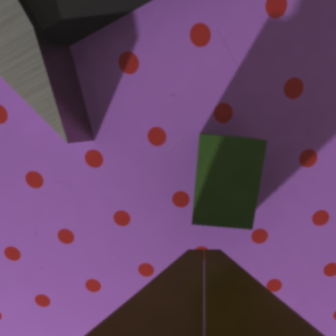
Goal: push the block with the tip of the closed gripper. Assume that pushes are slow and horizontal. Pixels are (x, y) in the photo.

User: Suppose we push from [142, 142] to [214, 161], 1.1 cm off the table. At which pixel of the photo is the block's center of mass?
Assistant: [224, 178]

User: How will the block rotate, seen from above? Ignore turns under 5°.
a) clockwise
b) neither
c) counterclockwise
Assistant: a
